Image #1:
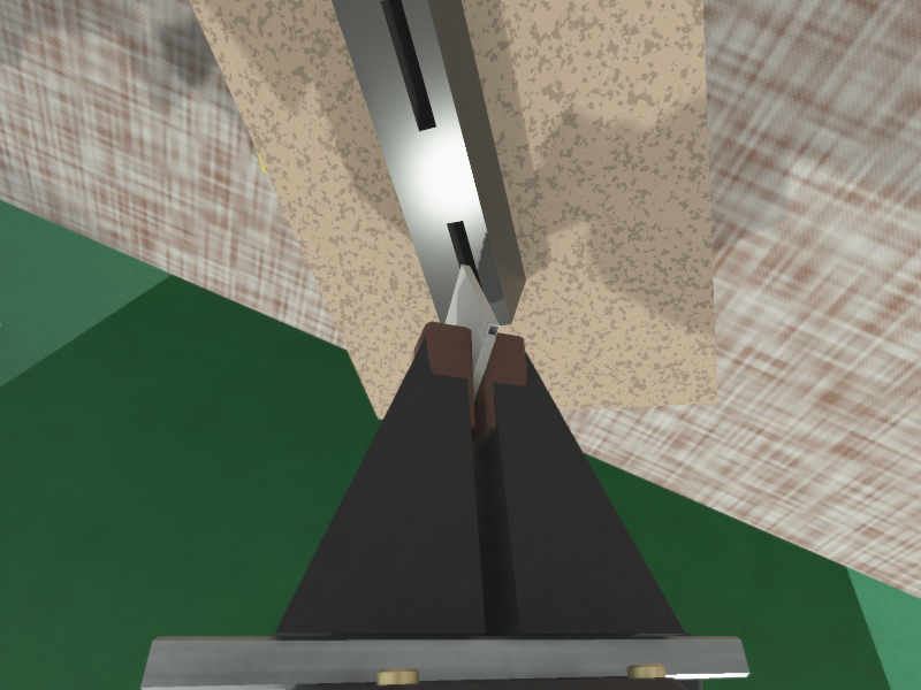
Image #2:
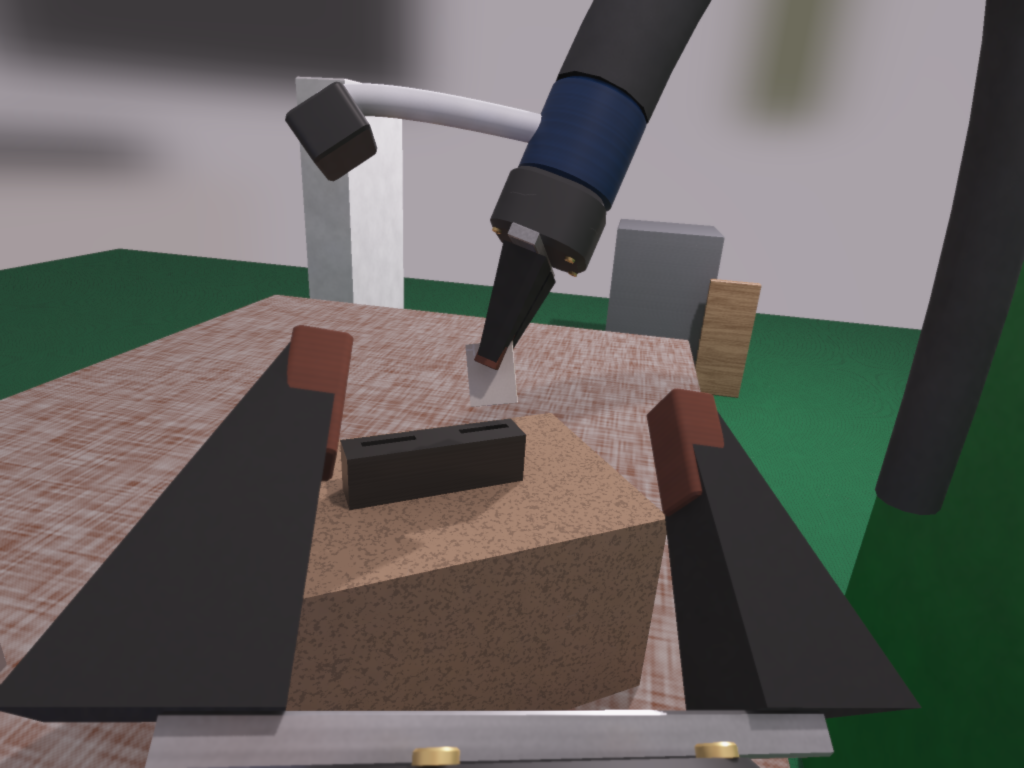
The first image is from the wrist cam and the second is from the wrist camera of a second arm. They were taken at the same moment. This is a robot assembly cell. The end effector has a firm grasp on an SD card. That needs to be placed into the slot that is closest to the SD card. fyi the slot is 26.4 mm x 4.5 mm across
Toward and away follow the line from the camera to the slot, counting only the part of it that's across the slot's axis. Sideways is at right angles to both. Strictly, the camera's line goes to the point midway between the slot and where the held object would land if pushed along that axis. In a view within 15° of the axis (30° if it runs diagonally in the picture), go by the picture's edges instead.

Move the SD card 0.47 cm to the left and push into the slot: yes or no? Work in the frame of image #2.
No. Tilt the SD card's back end 8° to the right and 23° nearer to the camera, pivoting on its leading end. Turn it 31° anticlockwise, as seen from its back end. Then make that move, and push it straight in.

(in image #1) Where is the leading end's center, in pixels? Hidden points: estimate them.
(452, 309)

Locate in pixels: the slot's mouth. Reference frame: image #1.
(468, 269)

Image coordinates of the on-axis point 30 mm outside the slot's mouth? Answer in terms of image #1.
(435, 328)

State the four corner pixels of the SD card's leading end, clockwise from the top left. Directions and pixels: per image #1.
(461, 264), (469, 265), (445, 351), (437, 350)

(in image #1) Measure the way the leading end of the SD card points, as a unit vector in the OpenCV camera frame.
[-0.17, -0.49, 0.86]

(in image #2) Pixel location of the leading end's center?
(494, 404)

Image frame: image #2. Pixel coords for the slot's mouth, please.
(483, 428)

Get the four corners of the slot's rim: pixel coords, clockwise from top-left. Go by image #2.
(458, 429), (505, 423), (509, 427), (461, 433)

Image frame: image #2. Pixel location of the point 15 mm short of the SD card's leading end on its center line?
(491, 375)

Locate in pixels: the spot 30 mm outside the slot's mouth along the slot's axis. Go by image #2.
(486, 374)

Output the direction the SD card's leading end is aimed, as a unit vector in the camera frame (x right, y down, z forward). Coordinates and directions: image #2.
[0.09, 1.00, -0.03]

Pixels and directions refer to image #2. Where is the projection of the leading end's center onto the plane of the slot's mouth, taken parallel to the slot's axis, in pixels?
(493, 428)

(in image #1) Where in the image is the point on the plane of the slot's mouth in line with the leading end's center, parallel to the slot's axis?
(466, 284)
